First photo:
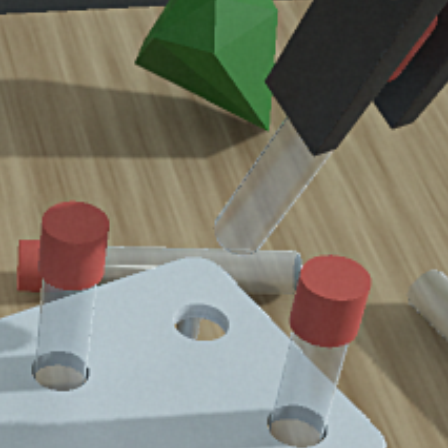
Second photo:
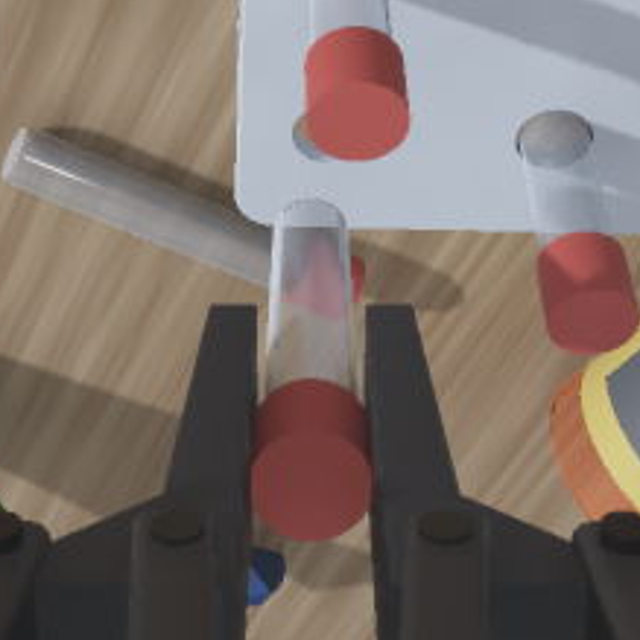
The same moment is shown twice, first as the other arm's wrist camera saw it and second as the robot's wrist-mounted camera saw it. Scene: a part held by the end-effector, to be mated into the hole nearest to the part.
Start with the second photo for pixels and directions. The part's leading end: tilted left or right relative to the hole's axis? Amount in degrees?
Right, 1°

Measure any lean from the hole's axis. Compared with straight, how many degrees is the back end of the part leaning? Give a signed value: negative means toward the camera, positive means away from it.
-22°

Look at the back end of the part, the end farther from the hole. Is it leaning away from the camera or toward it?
Toward it

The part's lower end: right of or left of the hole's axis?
Left

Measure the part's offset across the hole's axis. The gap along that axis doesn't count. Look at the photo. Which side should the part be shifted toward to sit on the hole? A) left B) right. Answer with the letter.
B

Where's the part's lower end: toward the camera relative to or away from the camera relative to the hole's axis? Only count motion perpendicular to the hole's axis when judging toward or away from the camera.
Toward

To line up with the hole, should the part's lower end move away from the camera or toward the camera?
Away
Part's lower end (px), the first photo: (236, 234)
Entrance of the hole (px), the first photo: (201, 322)
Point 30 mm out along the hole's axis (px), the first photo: (222, 207)
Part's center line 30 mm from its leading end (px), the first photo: (300, 146)
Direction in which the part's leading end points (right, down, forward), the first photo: [-0.21, 0.41, 0.89]
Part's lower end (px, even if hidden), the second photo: (311, 231)
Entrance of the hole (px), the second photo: (330, 133)
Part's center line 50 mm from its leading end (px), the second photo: (311, 401)
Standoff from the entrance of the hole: 23.1 mm
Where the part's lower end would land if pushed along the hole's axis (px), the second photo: (307, 125)
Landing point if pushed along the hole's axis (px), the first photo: (219, 321)
